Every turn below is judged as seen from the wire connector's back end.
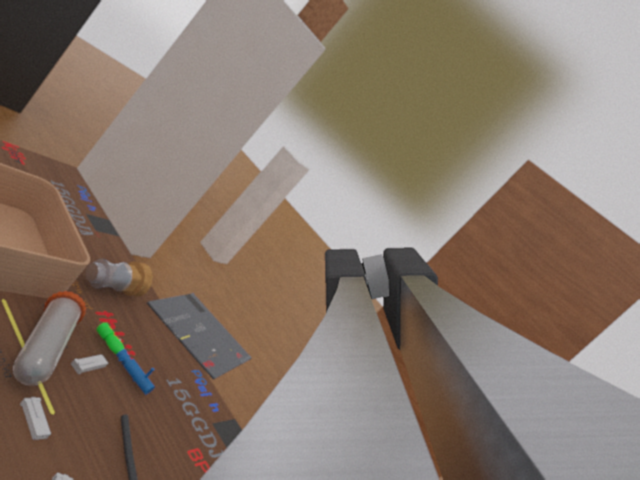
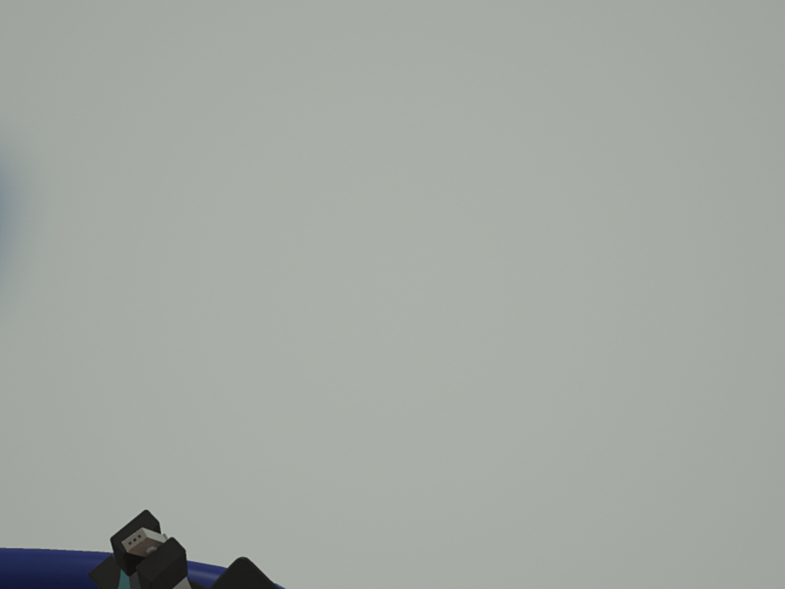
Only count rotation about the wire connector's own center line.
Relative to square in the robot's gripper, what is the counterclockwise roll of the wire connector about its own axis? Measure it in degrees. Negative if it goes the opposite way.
11.1
